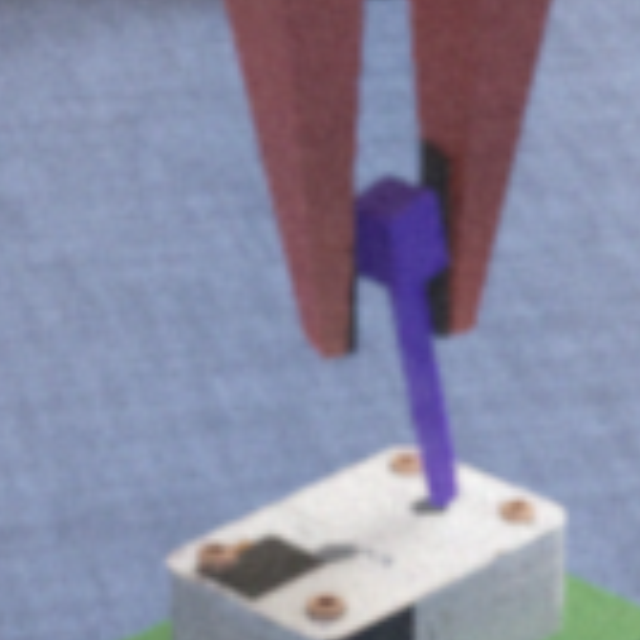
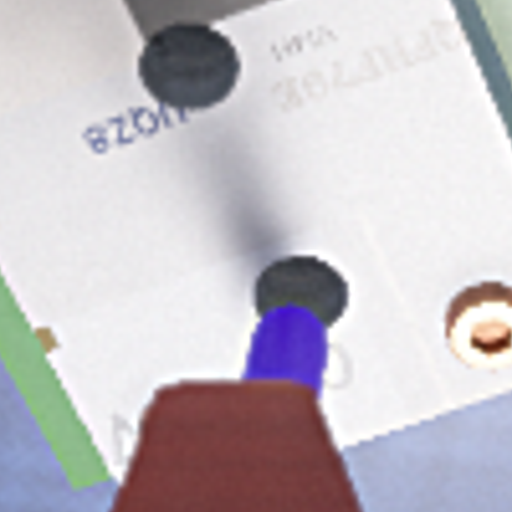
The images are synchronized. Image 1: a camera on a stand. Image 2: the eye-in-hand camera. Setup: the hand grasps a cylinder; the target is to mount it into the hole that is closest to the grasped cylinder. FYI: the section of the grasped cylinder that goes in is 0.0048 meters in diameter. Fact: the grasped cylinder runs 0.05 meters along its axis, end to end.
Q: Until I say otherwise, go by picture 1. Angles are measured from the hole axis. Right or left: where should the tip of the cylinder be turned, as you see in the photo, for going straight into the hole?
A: left
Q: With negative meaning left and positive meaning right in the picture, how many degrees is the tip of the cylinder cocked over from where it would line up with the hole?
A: 8°
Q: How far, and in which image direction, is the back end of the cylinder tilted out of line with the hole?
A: 8° to the left
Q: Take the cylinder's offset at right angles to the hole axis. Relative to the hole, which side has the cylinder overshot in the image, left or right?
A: Right
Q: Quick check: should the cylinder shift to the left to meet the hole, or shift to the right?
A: It should shift to the left.
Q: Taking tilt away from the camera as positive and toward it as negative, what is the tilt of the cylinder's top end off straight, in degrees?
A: -12°
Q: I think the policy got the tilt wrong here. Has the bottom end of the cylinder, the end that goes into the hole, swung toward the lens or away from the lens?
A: away
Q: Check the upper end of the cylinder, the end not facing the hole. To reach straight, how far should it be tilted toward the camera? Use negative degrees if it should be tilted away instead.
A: -12°
